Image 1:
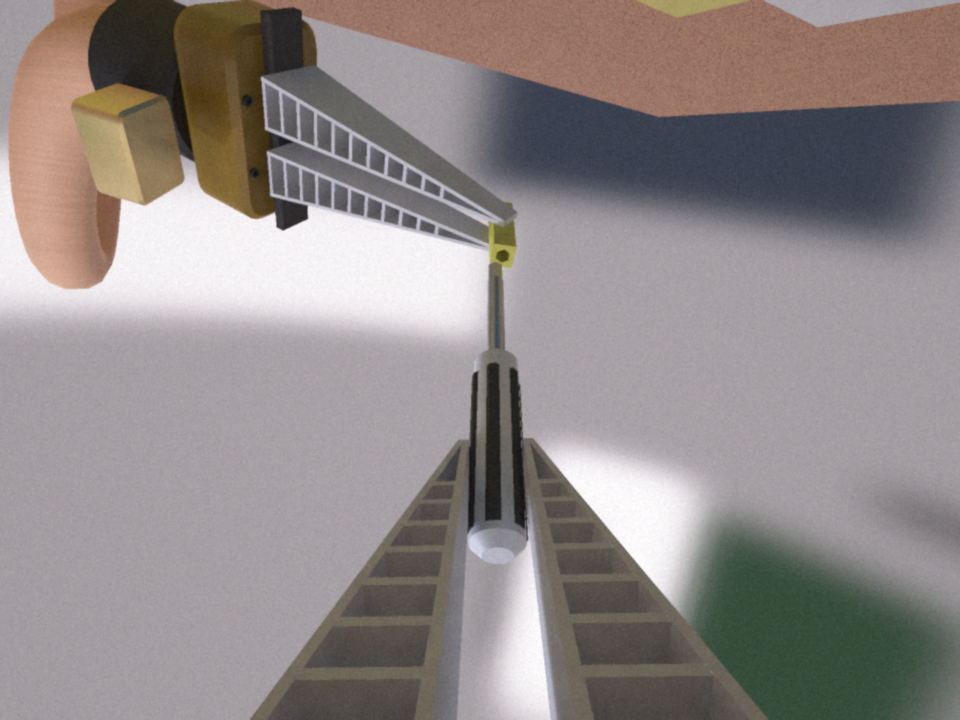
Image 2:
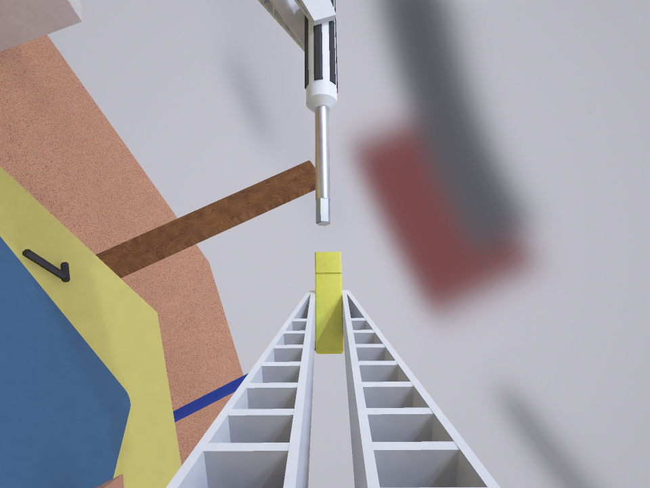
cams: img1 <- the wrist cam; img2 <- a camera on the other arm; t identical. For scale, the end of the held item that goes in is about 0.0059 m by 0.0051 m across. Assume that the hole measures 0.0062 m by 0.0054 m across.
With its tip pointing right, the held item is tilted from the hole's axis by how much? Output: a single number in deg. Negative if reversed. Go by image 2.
0

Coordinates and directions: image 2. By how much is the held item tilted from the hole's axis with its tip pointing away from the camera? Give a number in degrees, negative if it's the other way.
1

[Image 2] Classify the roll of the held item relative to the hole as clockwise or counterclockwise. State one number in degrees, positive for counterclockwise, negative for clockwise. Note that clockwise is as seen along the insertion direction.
12

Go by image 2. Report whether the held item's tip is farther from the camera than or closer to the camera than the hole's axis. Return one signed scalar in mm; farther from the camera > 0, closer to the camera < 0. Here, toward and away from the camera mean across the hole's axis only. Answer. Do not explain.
-3.6
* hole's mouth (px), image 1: x=502, y=256
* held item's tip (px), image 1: x=495, y=267
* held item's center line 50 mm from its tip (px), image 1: x=496, y=354
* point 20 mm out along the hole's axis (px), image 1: x=504, y=285
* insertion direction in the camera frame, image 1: [0.00, -0.68, 0.73]
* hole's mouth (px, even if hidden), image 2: x=328, y=255
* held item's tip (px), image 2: x=323, y=224
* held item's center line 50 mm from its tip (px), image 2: x=321, y=113
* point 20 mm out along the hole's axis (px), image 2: x=327, y=207
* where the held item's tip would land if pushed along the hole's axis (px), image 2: x=323, y=252
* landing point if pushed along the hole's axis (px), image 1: x=494, y=251

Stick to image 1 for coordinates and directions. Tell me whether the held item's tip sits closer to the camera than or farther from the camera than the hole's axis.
closer

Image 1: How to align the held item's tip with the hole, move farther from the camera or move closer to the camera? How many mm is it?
farther, 2.6 mm
